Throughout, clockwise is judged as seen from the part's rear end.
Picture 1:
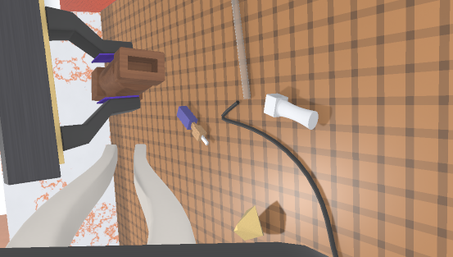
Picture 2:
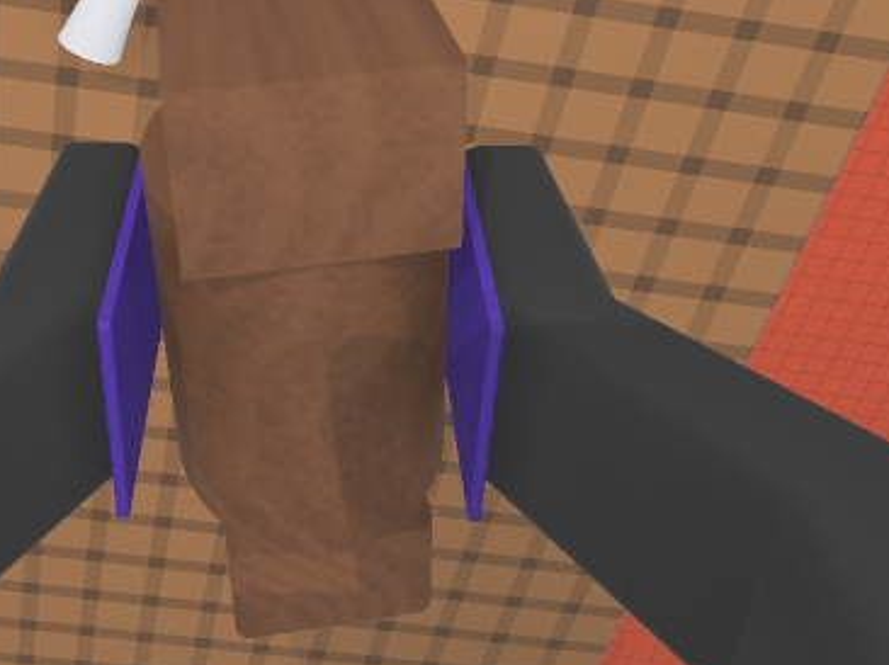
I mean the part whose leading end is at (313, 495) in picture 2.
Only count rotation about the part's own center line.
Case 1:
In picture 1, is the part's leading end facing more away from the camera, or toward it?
toward
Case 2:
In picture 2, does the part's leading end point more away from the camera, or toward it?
away
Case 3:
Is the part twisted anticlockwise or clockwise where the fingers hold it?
anticlockwise
